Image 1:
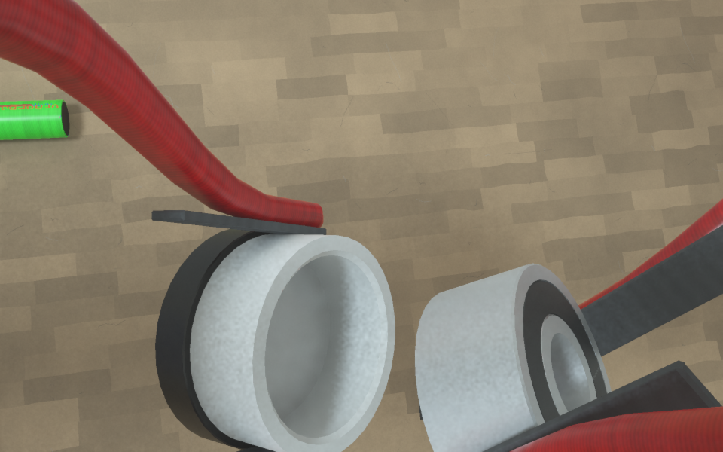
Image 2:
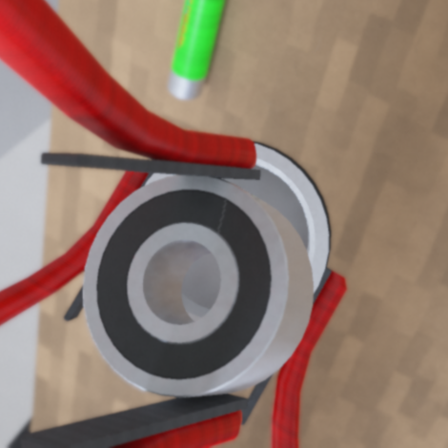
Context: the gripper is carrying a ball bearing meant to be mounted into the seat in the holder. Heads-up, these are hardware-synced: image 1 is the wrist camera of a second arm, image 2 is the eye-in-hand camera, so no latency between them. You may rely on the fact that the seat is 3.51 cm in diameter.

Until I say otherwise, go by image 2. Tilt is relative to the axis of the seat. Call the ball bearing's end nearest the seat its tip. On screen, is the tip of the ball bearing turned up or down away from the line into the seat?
down
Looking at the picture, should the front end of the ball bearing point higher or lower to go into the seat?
higher
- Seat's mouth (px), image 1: [333, 345]
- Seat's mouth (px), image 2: [228, 240]
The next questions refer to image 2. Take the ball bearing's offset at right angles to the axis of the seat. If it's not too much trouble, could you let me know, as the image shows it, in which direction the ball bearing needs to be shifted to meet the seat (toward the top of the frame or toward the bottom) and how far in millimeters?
Toward the top of the frame, 6.7 mm
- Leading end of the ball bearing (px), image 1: [477, 398]
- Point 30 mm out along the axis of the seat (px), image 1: [472, 367]
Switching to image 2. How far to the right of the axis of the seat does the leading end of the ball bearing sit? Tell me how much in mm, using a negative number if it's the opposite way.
0.4
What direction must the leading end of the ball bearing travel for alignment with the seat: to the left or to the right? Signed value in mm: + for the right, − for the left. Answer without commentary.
-0.4
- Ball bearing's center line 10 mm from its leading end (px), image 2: [194, 284]
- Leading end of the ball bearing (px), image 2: [216, 290]
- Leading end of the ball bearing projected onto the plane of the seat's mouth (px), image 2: [230, 272]
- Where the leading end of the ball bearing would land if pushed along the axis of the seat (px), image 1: [313, 367]
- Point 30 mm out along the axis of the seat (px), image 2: [216, 249]
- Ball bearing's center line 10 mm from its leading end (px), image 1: [536, 385]
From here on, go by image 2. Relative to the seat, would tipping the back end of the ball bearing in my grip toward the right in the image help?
Yes
